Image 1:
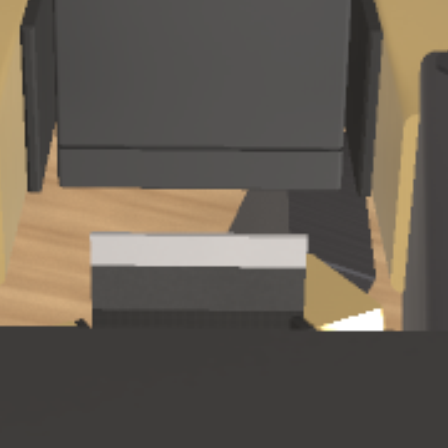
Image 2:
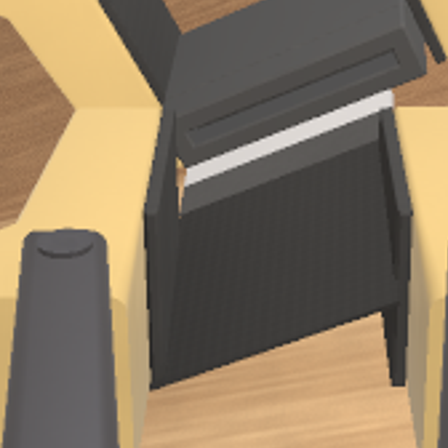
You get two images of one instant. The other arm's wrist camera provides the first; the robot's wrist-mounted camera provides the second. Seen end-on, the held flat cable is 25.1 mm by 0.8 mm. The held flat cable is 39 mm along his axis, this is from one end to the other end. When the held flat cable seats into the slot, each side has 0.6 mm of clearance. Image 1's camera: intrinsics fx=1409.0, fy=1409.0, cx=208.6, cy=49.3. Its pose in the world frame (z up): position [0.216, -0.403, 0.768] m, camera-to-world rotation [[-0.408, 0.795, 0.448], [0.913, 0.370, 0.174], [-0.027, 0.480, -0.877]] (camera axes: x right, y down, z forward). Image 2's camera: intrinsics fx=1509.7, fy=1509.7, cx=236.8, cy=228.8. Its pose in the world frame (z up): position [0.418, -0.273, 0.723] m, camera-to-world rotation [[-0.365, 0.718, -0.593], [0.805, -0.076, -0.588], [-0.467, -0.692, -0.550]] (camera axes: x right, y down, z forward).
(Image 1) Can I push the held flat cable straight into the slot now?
Yes. It's lined up and straight, so slide it straight in.
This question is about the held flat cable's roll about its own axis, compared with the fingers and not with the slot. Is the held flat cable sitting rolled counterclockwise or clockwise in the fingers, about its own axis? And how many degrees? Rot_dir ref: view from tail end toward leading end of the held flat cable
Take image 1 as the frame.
Counterclockwise, 25°
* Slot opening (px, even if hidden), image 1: (199, 175)
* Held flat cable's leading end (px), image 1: (198, 234)
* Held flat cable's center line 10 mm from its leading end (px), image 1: (197, 308)
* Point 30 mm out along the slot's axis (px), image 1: (196, 394)
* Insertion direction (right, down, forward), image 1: [0.01, -0.92, -0.38]
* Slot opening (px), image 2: (290, 99)
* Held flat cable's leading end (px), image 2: (288, 132)
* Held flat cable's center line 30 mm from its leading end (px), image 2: (276, 286)
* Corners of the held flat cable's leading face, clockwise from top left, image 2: (189, 167), (388, 89), (390, 95), (192, 173)
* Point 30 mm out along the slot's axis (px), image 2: (279, 242)
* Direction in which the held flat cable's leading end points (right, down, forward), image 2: [0.07, -0.55, 0.83]
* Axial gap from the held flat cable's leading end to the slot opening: 8 mm
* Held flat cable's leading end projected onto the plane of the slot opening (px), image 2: (290, 99)
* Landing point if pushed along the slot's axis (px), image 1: (199, 175)
